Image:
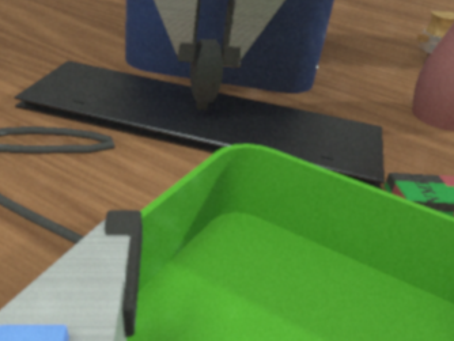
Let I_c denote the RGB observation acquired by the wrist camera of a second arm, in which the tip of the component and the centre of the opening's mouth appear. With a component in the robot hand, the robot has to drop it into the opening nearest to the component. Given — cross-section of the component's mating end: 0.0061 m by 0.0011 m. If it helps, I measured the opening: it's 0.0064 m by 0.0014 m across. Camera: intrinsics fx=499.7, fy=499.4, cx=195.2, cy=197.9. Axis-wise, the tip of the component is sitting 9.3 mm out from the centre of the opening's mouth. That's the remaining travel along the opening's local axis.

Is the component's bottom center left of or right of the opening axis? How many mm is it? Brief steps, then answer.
Bottom at (201, 108), opening at (197, 129)
Gap along the axis ≈ 9.3 mm
Pushed straight in, it lands at (199, 124)
Its miss has a component of 1.5 px right
Scale that way ≈ 1.92 px/mm
Offset = 1.5 / 1.92 = 0.8 mm
=> right, 0.8 mm
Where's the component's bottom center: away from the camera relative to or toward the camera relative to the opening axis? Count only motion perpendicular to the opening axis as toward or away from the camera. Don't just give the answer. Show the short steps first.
Bottom at (201, 108), opening at (197, 129)
Gap along the axis ≈ 9.3 mm
Pushed straight in, it lands at (199, 124)
Its miss has a component of 4.4 px away from the camera
Scale that way ≈ 0.9 px/mm
Offset = 4.4 / 0.9 = 4.9 mm
=> away
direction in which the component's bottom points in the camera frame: [-0.10, 0.81, 0.59]
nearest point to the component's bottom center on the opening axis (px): (199, 112)
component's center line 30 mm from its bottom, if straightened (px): (208, 51)
